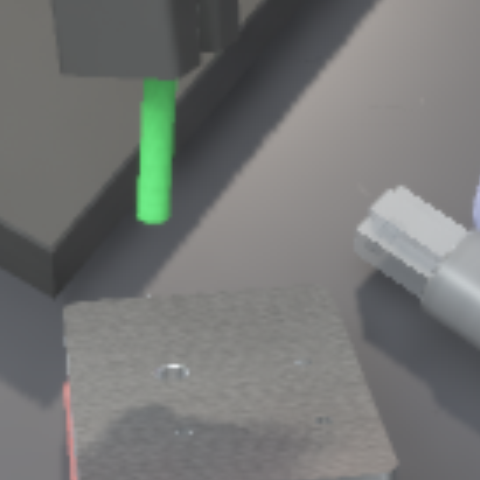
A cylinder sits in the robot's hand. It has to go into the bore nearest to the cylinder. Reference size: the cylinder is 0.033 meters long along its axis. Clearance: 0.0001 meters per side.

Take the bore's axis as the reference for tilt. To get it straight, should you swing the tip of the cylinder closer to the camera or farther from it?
closer
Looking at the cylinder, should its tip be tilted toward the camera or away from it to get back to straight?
toward
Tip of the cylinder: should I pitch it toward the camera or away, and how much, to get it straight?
Toward, 6°
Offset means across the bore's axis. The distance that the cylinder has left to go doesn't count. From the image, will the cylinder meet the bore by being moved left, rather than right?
No
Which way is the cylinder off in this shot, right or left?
It's off to the left.
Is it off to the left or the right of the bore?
left
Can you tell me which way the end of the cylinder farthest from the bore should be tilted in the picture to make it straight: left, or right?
Left
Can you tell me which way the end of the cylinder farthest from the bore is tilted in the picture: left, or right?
Right
